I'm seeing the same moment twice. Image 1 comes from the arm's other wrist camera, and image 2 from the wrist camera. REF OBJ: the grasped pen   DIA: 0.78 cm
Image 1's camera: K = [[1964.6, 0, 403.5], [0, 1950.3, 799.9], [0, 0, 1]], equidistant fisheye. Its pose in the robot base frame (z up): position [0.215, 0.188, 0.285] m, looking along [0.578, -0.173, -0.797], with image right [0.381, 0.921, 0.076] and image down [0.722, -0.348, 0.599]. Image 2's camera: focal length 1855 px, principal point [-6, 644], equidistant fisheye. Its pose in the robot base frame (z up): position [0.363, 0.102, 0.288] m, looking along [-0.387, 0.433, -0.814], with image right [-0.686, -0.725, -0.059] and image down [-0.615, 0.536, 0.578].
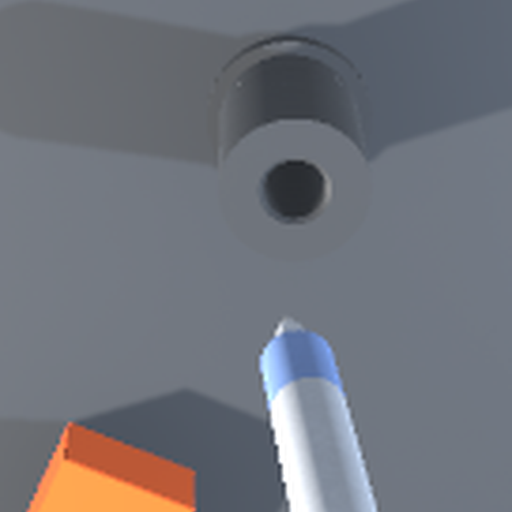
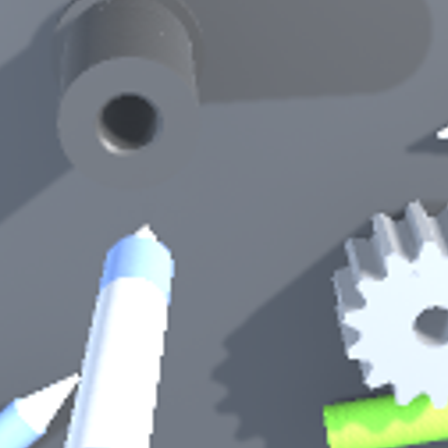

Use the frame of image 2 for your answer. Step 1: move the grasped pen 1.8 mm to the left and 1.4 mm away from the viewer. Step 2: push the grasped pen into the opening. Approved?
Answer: Not yet. Tilt the grasped pen's rear end 5 degrees to the right, pivoting on its leading end. Then make that move, and guide it straight in.
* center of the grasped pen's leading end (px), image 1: [286, 319]
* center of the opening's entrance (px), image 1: [295, 190]
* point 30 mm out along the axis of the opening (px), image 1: [301, 271]
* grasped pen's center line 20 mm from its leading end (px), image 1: [305, 396]
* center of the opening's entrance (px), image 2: [129, 124]
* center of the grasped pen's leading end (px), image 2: [145, 229]
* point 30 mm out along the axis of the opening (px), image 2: [130, 201]
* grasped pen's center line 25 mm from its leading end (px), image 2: [130, 315]
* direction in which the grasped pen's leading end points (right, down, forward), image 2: [0.14, -0.57, 0.81]
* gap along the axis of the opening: 42.8 mm
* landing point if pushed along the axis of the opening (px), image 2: [141, 114]
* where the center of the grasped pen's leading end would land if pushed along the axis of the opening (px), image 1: [279, 197]
